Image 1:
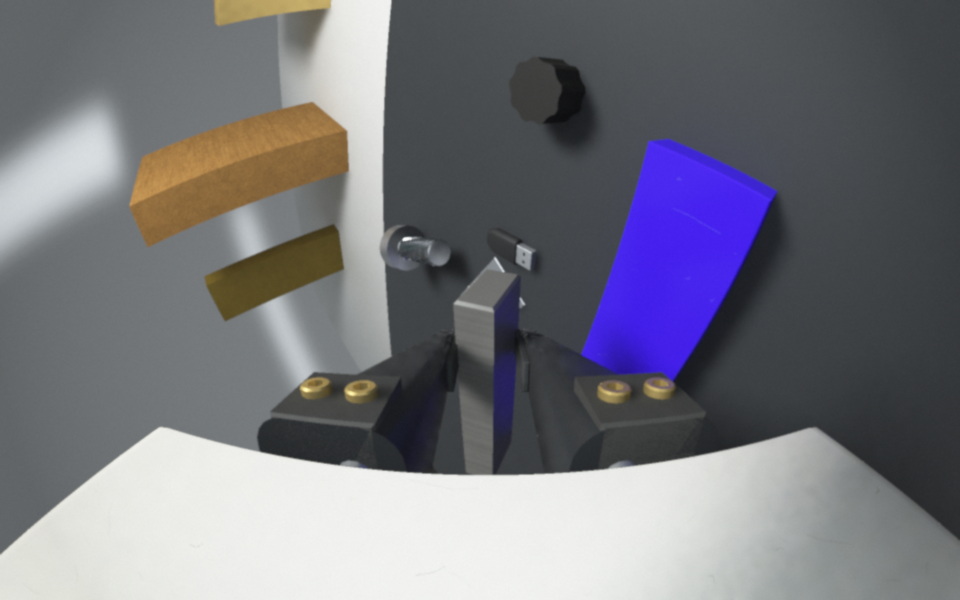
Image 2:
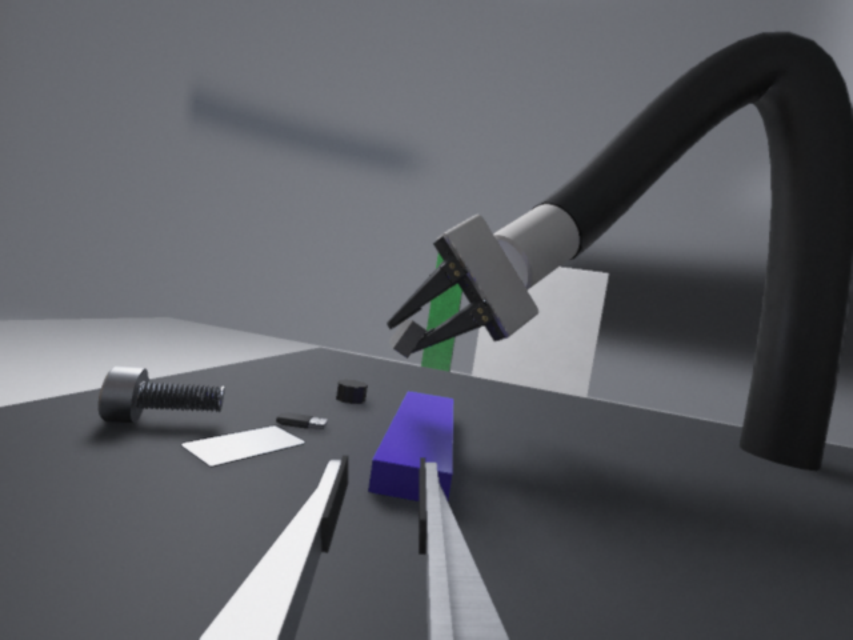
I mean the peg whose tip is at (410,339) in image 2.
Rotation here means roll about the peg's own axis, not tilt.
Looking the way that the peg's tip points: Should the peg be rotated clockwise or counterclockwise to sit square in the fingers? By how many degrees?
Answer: counterclockwise, 22°
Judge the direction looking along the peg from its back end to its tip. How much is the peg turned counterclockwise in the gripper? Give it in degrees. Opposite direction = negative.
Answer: -22
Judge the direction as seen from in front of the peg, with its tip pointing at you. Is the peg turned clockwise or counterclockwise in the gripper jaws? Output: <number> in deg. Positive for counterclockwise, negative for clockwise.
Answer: +22
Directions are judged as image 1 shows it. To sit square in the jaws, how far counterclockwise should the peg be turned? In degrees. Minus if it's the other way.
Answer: +22
